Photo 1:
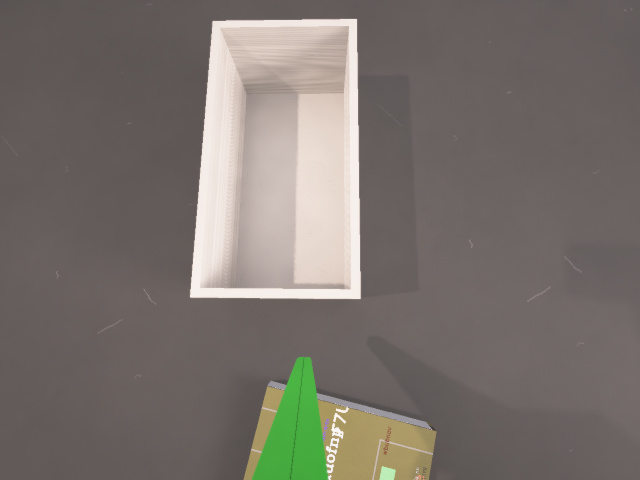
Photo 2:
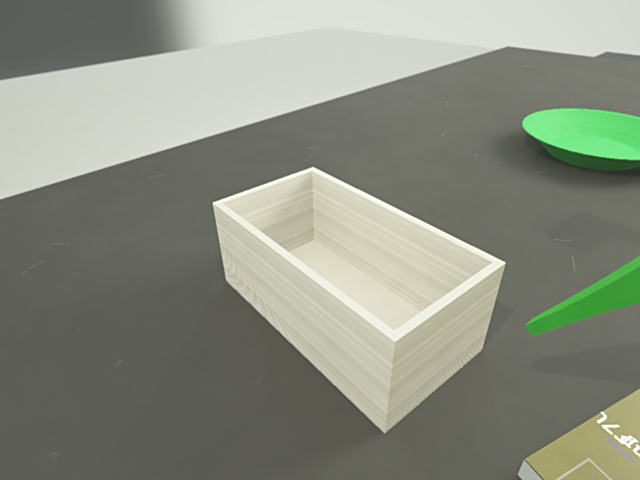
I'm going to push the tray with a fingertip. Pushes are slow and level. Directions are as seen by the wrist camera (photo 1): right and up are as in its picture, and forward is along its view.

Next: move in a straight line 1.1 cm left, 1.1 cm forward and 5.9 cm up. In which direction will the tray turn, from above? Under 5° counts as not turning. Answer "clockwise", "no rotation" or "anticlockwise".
no rotation

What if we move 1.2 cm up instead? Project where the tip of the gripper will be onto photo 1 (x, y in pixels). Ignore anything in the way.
(304, 332)

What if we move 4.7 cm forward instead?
(308, 330)

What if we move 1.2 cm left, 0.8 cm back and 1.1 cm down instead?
(274, 395)
